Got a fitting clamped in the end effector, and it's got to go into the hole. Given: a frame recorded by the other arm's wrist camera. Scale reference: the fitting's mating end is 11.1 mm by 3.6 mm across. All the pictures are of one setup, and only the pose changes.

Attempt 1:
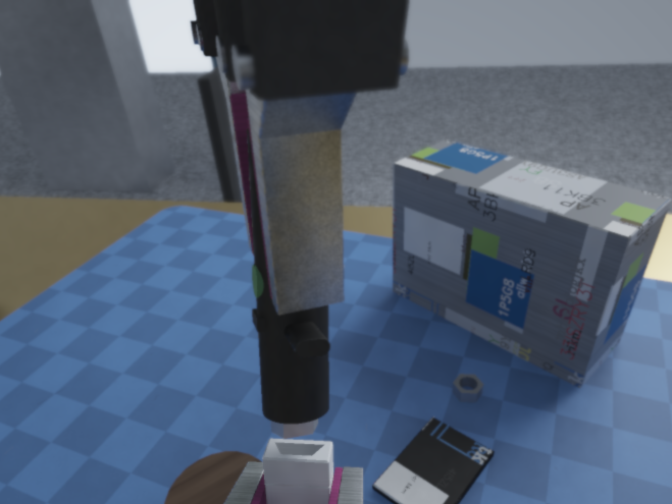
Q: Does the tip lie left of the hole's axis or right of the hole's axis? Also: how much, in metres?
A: 0.0000 m

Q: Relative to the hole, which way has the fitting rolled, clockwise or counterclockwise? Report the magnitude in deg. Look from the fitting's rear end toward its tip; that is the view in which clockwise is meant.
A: 24.1° counterclockwise
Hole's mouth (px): (298, 449)
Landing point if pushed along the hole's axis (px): (298, 449)

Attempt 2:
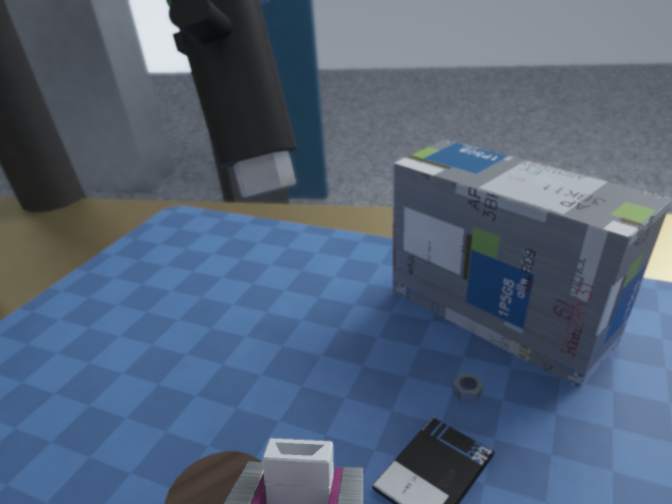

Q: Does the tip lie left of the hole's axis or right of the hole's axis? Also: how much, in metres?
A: 0.0028 m left

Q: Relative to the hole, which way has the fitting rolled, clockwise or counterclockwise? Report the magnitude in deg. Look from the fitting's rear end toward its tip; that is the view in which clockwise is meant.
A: 0.0°
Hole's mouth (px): (298, 449)
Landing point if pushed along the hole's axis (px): (285, 443)

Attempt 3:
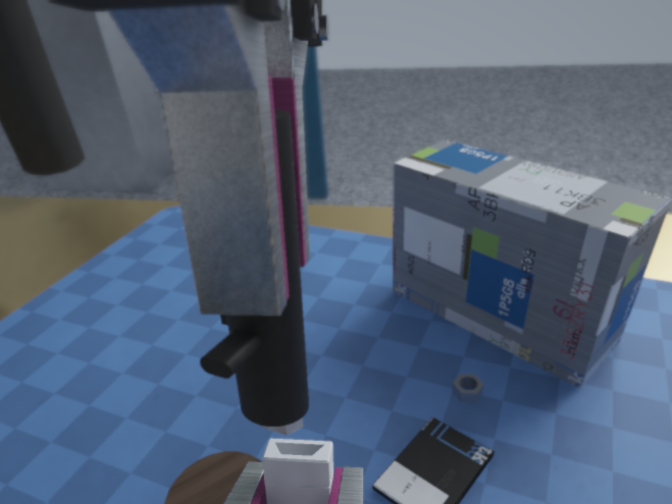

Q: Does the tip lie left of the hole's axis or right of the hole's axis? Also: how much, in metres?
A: 0.0043 m left

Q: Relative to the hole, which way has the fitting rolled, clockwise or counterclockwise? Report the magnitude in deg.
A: 19.1° clockwise
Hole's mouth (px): (298, 449)
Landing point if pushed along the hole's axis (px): (279, 455)

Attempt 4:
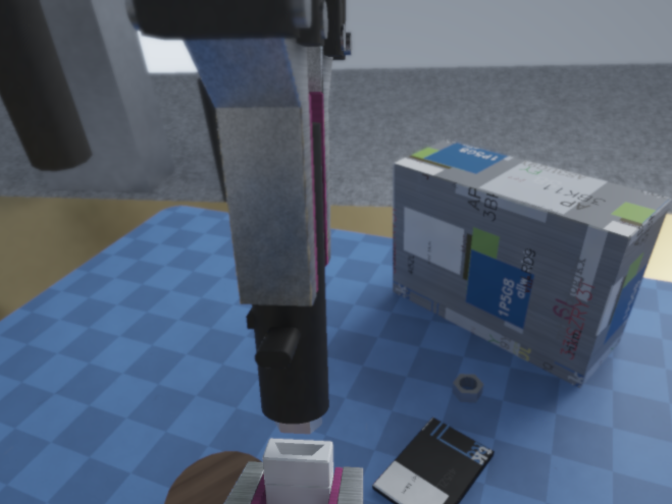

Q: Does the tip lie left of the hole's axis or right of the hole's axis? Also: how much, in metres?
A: 0.0000 m

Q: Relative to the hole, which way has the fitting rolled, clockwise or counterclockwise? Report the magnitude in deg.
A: 0.0°
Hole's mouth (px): (298, 449)
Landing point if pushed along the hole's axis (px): (298, 449)

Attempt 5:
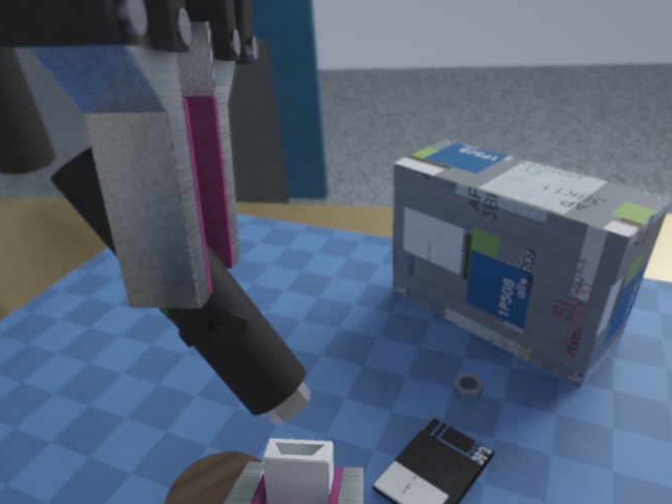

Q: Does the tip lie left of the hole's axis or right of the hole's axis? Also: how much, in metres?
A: 0.0002 m left

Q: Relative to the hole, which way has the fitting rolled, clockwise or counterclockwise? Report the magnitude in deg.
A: 31.6° counterclockwise
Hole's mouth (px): (298, 449)
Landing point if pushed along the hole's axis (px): (297, 448)

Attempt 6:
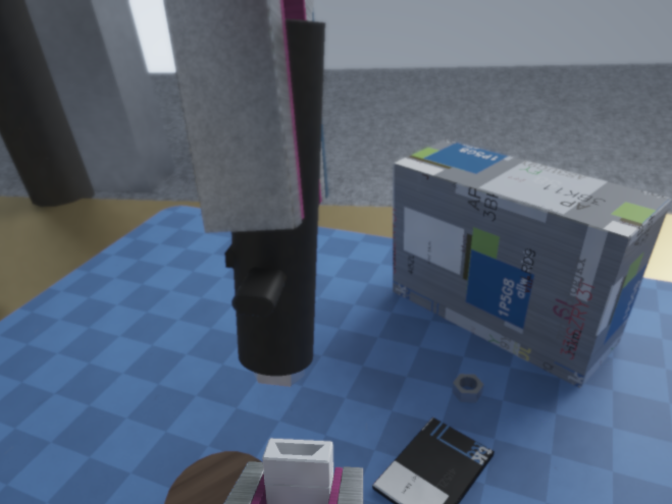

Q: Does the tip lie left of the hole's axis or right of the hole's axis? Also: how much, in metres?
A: 0.0037 m left

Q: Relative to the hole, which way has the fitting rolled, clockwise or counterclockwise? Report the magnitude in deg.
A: 0.0°
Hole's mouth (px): (298, 449)
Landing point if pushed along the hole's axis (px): (282, 461)
